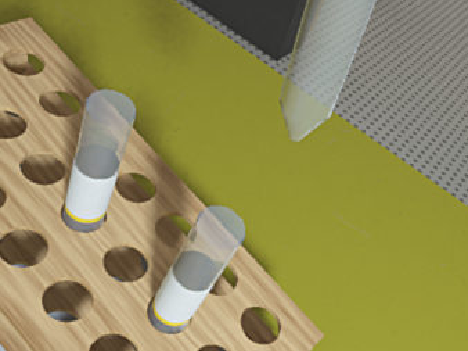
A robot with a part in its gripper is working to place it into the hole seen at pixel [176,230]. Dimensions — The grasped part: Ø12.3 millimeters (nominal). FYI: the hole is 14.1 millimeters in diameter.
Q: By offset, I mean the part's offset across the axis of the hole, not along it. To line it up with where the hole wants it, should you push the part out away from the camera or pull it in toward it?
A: Push out
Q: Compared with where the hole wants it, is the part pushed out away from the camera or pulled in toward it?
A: Pulled in
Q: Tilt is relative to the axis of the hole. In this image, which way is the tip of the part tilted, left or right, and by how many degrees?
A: Right, 10 degrees
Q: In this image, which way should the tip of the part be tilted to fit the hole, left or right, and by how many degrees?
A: Left, 10 degrees
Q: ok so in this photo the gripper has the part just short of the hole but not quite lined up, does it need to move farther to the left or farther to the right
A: farther to the left
